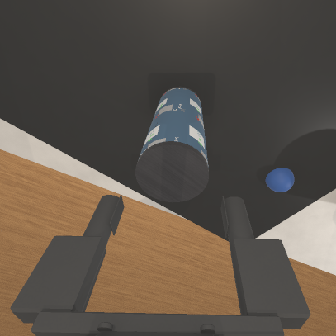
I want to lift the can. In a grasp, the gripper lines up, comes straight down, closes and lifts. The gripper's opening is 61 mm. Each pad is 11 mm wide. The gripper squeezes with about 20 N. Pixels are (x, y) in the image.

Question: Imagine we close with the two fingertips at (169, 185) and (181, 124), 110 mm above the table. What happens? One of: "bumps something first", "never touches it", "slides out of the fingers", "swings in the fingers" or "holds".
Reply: holds
